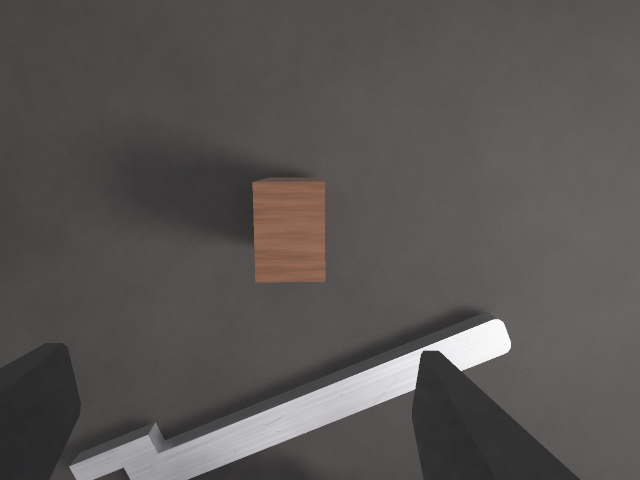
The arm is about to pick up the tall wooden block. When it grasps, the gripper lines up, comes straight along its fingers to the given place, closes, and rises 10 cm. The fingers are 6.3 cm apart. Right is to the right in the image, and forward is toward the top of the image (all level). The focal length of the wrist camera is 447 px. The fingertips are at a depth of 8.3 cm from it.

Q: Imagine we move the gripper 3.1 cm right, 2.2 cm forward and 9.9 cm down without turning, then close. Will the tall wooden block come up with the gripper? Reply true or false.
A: false

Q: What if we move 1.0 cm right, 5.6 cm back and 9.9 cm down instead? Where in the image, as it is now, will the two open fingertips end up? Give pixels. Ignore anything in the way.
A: (231, 392) and (380, 394)

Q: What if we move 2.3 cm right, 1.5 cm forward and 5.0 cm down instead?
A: (238, 246) and (453, 251)

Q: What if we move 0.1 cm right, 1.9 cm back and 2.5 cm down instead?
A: (139, 404) and (395, 408)

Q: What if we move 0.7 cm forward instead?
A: (71, 339) and (417, 346)

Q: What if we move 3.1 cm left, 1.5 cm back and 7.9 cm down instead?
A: (103, 316) and (278, 319)

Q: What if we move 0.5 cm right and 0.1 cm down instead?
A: (105, 374) and (444, 380)
